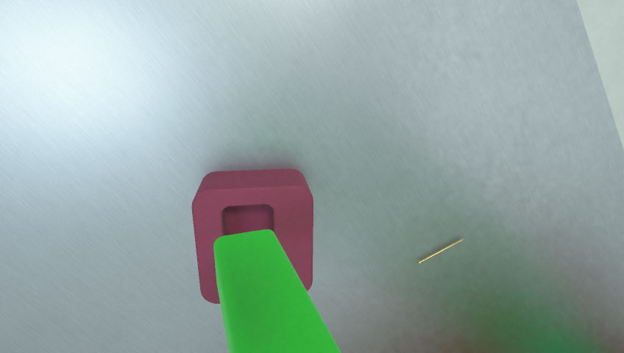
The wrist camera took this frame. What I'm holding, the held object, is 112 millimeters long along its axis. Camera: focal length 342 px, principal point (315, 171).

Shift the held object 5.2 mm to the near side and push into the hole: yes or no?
No. That move goes the wrong way. Swing the held object's rear end 11 deg left, pivoting on its tip. Shift the held object 5.2 mm to the far side. Then push it straight in.

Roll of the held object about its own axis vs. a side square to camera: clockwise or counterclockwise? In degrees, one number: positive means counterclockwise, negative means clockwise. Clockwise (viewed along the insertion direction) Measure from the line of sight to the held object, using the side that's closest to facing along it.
-13
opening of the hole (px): (248, 229)
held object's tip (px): (246, 259)
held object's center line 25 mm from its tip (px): (256, 289)
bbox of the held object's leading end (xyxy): [212, 227, 276, 291]
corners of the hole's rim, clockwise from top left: (221, 207), (273, 204), (274, 249), (224, 252)
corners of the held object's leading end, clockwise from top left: (212, 237), (274, 227), (276, 279), (217, 291)
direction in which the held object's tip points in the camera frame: [-0.36, -0.29, 0.89]
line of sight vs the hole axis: 27 deg
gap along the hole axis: 42.8 mm
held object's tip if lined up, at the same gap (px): (246, 268)
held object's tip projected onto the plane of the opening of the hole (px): (248, 221)
